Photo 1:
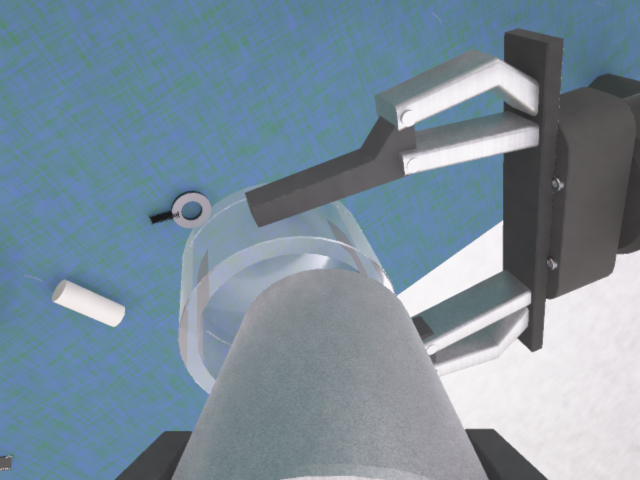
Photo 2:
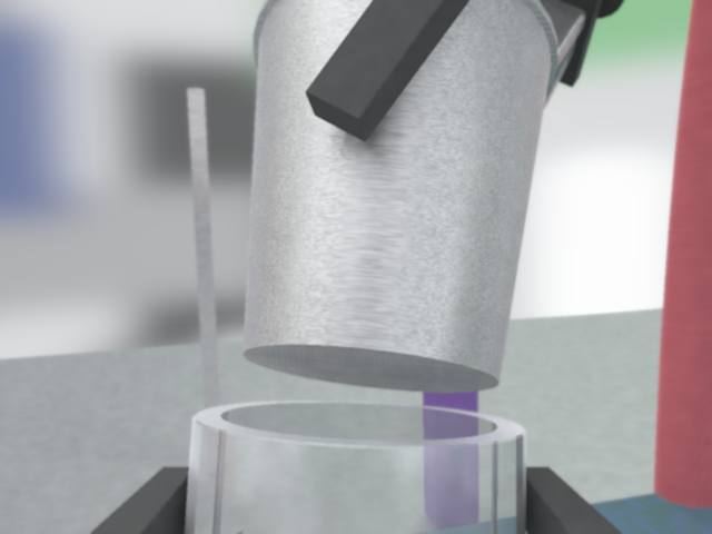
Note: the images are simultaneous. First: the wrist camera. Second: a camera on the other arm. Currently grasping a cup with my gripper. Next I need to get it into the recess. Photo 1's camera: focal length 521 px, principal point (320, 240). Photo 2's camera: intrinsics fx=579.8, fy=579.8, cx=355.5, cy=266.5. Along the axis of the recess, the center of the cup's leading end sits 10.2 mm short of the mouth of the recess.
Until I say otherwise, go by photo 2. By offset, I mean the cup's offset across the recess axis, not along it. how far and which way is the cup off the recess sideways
1.9 mm right
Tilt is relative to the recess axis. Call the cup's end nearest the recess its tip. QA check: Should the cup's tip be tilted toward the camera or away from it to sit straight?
The tip should be tilted 11° away from the camera.
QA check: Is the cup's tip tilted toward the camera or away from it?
The tip is tilted 11° toward the camera.
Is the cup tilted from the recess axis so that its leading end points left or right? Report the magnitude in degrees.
4° left
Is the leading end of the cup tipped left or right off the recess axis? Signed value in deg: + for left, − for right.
4
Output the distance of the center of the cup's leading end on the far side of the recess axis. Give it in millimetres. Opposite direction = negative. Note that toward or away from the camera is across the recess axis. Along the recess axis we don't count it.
-9.3
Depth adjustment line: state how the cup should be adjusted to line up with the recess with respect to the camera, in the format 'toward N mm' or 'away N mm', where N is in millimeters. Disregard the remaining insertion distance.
away 9.3 mm
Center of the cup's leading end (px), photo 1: (327, 342)
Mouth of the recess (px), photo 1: (292, 333)
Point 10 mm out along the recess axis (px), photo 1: (297, 355)
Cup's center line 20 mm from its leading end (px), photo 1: (327, 391)
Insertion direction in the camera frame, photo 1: [-0.20, -0.48, 0.85]
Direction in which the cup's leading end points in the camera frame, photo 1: [0.00, -0.46, 0.89]
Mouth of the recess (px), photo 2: (358, 417)
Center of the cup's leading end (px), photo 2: (369, 372)
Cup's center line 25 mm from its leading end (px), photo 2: (381, 257)
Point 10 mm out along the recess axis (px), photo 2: (360, 370)
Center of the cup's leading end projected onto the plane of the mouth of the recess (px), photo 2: (367, 423)
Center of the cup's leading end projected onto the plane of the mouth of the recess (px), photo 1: (320, 321)
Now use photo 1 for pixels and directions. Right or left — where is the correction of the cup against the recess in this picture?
Left
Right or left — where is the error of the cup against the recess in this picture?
Right
